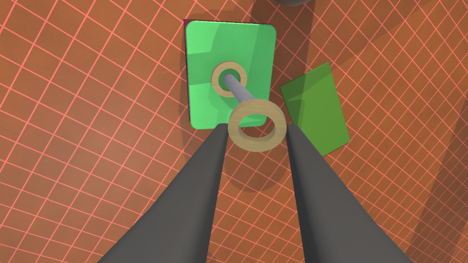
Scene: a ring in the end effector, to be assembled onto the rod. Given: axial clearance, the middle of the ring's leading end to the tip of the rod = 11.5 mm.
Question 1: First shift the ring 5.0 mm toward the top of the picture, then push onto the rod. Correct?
Not yet. Tilt the ring's rear end 17° right and 9° toward the top of the picture, pivoting on its leading end. Then make that move, and slide it straight on.

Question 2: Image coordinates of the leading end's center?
x=256, y=123

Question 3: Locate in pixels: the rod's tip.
x=249, y=103

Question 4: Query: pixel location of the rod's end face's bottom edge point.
x=248, y=111

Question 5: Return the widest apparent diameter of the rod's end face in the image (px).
16 px

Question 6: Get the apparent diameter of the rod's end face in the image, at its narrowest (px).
14 px

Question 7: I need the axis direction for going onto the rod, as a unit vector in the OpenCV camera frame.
[-0.21, -0.43, 0.88]

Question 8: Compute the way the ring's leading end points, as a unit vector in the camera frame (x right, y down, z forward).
[0.10, -0.57, 0.82]

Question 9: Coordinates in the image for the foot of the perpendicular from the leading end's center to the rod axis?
x=256, y=112

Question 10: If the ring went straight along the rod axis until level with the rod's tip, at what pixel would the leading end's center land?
x=249, y=113
